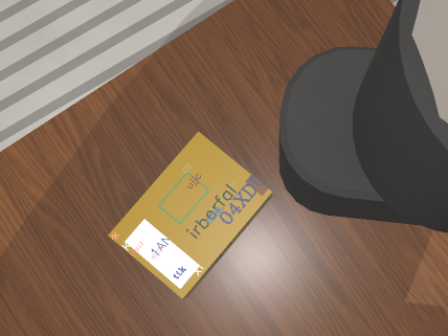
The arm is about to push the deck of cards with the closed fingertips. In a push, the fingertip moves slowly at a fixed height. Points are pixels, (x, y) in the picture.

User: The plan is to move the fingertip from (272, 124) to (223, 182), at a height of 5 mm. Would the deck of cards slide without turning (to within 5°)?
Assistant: Yes
